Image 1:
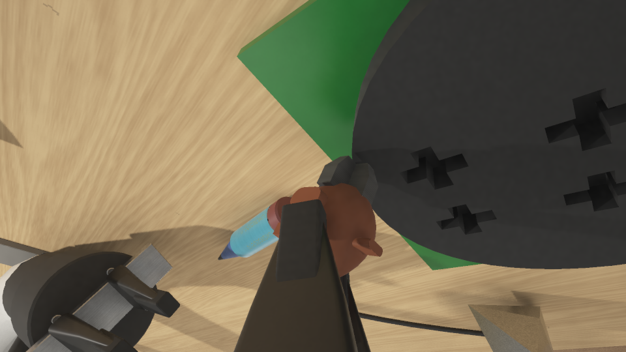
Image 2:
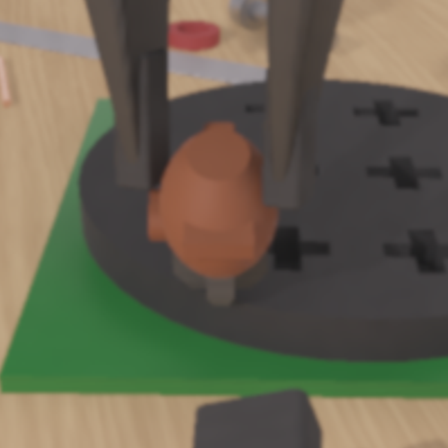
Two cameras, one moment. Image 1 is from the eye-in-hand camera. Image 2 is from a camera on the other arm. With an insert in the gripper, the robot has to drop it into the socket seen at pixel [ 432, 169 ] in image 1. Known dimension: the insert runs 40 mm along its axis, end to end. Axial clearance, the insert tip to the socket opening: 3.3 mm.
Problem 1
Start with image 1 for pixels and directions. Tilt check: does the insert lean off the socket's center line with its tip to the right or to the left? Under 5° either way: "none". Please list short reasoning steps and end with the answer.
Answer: Tip at x=355, y=167
20 mm back along its center line: x=335, y=214
If it were straight, that would be at x=350, y=213
The difference has a component of 15.8 px to the left
At about 2.98 px/mm, that's 15.8 / 2.98 = 5.3 mm
Its tail end leans asin(5.3 / 20) = 15° that way, so its tip points to the right
=> right
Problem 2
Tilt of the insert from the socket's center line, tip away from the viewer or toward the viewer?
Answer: toward
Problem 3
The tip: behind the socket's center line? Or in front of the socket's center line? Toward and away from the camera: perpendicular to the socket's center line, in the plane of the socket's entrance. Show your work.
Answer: Image 1: tip at x=355, y=167, socket at x=432, y=169
Image 2: tip at x=221, y=282, socket at x=286, y=247
Let g be the gap along the axis, d the offset away from image 1's camera, and s the offset to the right in image 1
s ≈ -27.7 mm
In image 1 it looks -3.2 mm out along the axis: 0.76 g + 0.65 d + 0.09 s = -3.2
In image 2 it looks -8.9 mm out along the axis: 0.87 g - 0.2 d + 0.46 s = -8.9
Solving: g = 3.3 mm, d = -4.9 mm
=> in front
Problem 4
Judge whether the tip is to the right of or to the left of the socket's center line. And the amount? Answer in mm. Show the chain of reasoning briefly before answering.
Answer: Tip at x=355, y=167, socket at x=432, y=169
Gap along the axis ≈ 3.3 mm
Pushed straight in, it lands at x=355, y=161
Its miss has a component of 77.2 px to the left
Scale that way ≈ 2.79 px/mm
Offset = 77.2 / 2.79 = 27.7 mm
=> 27.7 mm left
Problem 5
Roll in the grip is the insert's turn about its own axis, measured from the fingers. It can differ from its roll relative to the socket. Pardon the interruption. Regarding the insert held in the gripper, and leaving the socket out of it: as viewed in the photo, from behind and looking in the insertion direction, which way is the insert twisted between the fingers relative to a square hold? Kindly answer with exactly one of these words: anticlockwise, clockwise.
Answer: anticlockwise
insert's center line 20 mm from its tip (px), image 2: x=219, y=223
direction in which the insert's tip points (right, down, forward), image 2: [-0.04, 0.64, 0.77]
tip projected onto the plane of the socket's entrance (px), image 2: x=221, y=293
